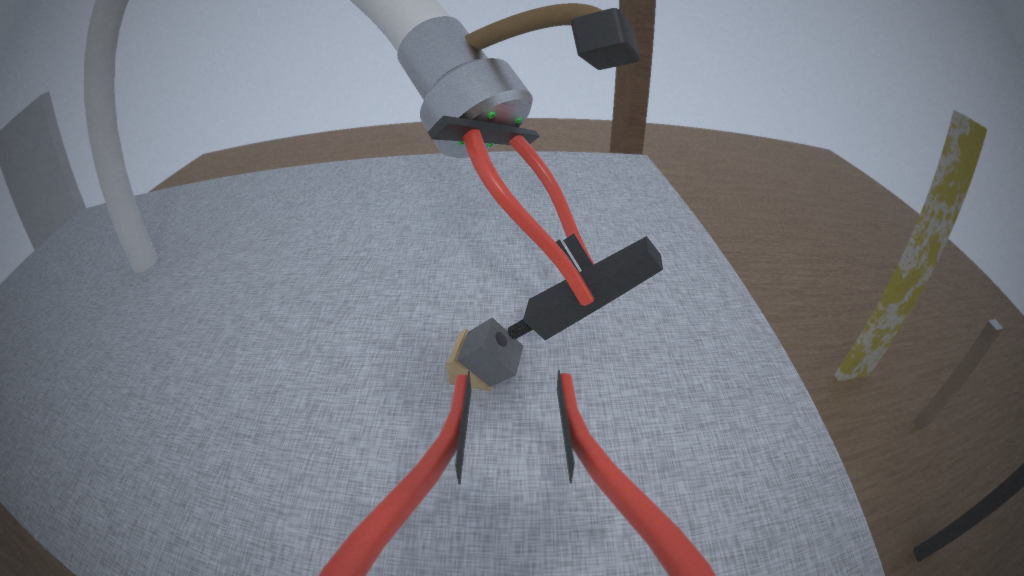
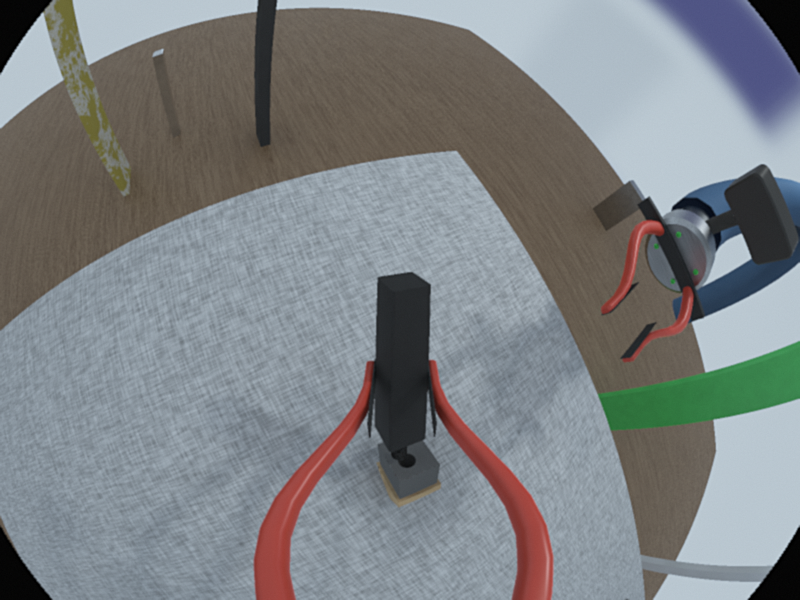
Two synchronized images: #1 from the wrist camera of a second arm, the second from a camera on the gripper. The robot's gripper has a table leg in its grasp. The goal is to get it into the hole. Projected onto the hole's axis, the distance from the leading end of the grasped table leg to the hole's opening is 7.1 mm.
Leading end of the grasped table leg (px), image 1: (512, 333)
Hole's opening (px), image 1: (501, 339)
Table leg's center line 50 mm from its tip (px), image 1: (568, 301)
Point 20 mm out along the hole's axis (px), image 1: (522, 327)
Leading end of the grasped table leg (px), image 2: (398, 454)
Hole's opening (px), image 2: (406, 460)
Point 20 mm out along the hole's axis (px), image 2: (406, 443)
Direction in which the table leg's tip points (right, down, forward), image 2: [-0.02, 0.90, 0.43]
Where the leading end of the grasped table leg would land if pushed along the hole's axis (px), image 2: (399, 460)
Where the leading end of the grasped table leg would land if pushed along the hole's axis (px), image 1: (504, 337)
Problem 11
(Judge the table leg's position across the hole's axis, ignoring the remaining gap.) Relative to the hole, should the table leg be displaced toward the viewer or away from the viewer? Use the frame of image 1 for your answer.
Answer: Toward the viewer
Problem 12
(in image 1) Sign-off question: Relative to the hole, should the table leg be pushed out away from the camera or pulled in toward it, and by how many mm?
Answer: In toward the camera, 5 mm
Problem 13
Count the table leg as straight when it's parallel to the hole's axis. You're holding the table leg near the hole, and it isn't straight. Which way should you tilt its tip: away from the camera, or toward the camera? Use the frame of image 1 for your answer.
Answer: toward
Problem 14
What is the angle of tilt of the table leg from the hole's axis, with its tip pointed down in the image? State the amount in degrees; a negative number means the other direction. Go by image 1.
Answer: 0
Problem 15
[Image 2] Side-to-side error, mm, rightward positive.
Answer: -5 mm
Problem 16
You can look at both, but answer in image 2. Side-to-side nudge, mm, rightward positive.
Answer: 5 mm
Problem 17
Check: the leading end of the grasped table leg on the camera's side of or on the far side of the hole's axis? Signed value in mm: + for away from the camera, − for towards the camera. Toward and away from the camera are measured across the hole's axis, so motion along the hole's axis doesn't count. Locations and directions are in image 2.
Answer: 0
